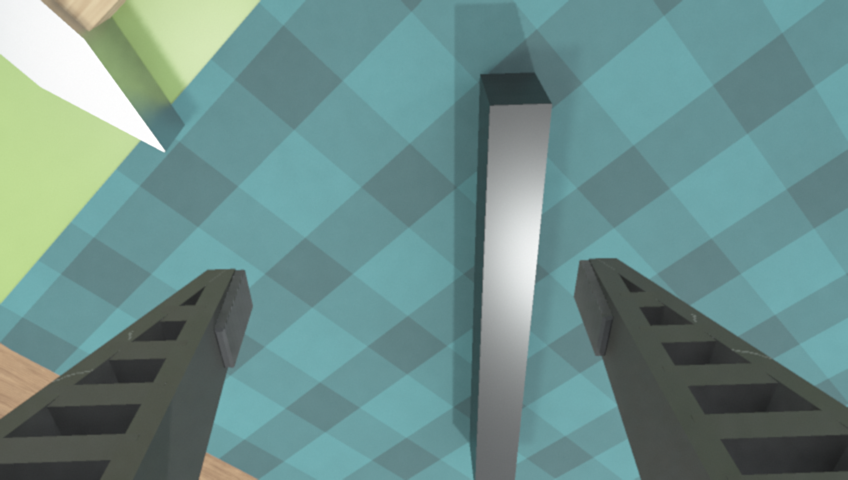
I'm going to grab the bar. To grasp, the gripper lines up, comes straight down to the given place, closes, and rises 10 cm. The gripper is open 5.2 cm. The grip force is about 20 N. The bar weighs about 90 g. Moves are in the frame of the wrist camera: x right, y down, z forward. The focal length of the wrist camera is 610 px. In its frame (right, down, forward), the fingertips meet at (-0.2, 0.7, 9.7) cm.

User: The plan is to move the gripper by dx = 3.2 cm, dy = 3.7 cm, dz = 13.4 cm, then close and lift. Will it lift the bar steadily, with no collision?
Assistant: No.

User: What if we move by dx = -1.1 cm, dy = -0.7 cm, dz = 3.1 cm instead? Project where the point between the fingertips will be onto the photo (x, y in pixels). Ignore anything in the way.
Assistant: (364, 237)

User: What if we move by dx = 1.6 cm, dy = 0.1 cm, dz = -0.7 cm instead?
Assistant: (520, 292)

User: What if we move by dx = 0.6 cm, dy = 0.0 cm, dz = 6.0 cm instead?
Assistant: (439, 266)

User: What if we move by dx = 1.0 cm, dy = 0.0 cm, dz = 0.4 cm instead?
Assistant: (472, 281)

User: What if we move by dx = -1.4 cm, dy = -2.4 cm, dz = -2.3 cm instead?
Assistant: (297, 101)

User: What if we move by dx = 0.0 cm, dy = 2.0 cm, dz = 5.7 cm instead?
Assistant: (417, 345)

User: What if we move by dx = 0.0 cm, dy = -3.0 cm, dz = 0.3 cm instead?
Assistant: (413, 97)
